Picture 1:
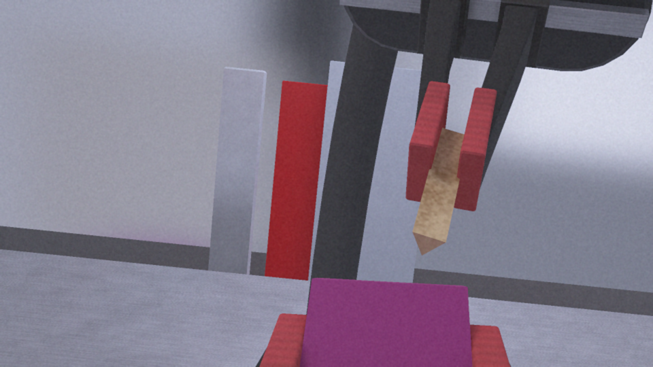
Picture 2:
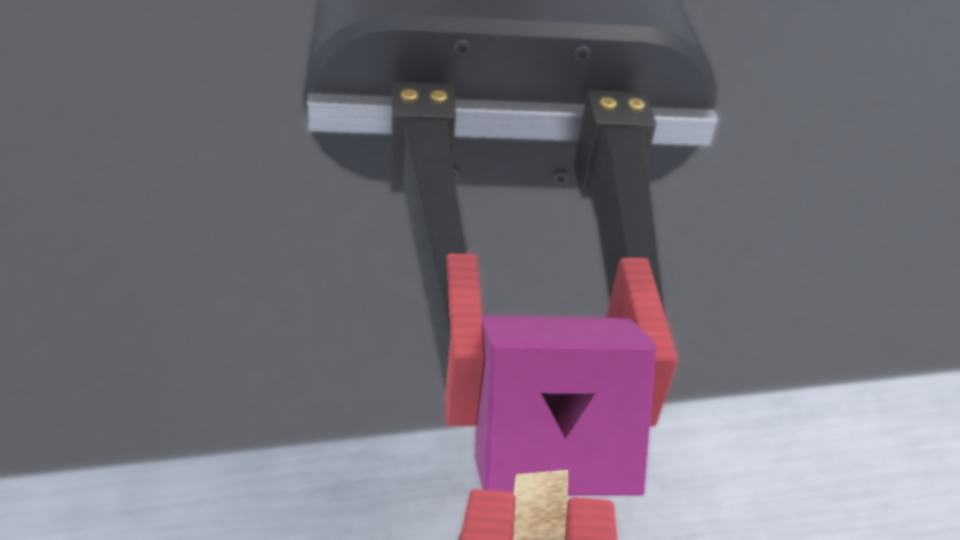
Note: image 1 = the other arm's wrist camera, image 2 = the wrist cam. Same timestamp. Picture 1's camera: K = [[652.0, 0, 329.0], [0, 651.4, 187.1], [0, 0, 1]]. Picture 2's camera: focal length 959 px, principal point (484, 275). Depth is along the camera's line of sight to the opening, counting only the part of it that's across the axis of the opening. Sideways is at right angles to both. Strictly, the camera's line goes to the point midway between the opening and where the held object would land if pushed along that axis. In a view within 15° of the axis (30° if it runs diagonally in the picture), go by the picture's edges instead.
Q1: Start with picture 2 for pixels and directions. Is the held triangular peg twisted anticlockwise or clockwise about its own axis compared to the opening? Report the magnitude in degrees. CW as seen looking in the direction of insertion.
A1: Anticlockwise, 10 deg
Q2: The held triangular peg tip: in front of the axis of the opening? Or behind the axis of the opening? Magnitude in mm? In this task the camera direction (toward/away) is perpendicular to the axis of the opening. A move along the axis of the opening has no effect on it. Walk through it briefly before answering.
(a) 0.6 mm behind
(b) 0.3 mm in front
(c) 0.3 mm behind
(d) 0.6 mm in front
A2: Picture 2: tip at (543, 485), opening at (567, 409)
Picture 1: tip at (426, 243), opening at (391, 313)
Let g be the gap along the axis, d the offset away from picture 2's camera, and s the offset to the right in picture 2
s ≈ -9.9 mm
In picture 2 it looks 9.5 mm out along the axis: 0.38 g + 0.92 d + 0.06 s = 9.5
In picture 1 it looks 18.4 mm out along the axis: 0.84 g - 0.48 d + 0.25 s = 18.4
Solving: g = 25.2 mm, d = 0.6 mm
Answer: a
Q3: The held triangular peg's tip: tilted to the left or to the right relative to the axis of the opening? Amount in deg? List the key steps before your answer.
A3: Tip at (543, 485)
10 mm back along its center line: (542, 514)
If it were straight, that would be at (553, 511)
The difference has a component of 11.9 px to the left
At about 6.15 px/mm, that's 11.9 / 6.15 = 1.9 mm
Its back end leans asin(1.9 / 10) = 11° that way, so its tip points to the right
Answer: Right, 11 deg
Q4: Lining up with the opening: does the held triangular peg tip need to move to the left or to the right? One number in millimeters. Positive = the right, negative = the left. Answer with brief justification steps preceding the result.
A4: Tip at (543, 485), opening at (567, 409)
Gap along the axis ≈ 25.1 mm
Pushed straight in, it lands at (523, 433)
Its miss has a component of 50.1 px to the left
Scale that way ≈ 5.04 px/mm
Offset = 50.1 / 5.04 = 9.9 mm
Answer: 9.9
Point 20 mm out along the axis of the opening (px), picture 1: (393, 244)
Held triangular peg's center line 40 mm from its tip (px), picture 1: (449, 148)
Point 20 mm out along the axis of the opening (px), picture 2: (588, 446)
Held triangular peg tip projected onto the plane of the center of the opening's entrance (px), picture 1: (427, 327)
